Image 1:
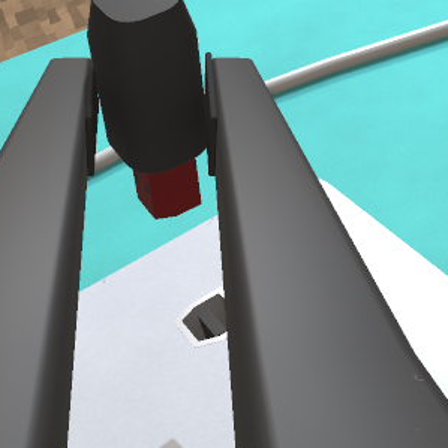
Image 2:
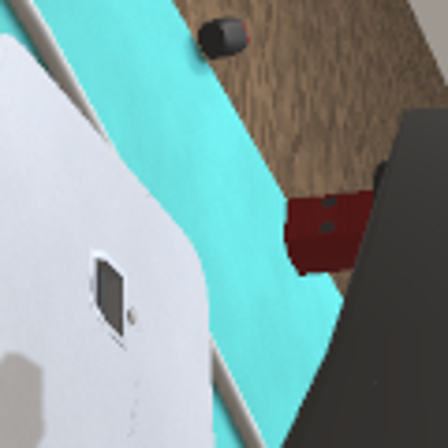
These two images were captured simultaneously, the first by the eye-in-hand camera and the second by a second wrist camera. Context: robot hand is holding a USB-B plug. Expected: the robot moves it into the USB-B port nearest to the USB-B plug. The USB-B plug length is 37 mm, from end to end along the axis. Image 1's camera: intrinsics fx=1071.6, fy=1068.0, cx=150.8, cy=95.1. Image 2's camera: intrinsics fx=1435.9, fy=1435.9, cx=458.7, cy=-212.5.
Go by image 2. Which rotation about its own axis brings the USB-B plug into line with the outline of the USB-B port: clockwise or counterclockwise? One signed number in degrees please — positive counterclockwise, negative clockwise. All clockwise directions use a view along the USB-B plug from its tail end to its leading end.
-1
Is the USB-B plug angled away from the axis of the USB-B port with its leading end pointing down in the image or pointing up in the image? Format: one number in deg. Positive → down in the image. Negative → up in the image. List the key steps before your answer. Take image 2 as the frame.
Leading end at (292, 233)
10 mm back along its center line: (368, 225)
If it were straight, that would be at (365, 209)
The difference has a component of 15.7 px down in the image
At about 8.13 px/mm, that's 15.7 / 8.13 = 1.9 mm
Its tail end leans asin(1.9 / 10) = 11° that way, so its leading end points up in the image
Answer: -11
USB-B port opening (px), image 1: (210, 319)
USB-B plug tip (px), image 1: (167, 200)
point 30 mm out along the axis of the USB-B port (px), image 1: (159, 176)
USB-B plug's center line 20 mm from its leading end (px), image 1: (151, 97)
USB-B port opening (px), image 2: (108, 293)
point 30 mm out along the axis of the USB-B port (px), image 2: (326, 223)
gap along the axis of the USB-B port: 25.4 mm
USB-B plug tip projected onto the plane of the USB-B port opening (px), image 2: (108, 292)
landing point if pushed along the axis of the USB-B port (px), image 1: (210, 318)
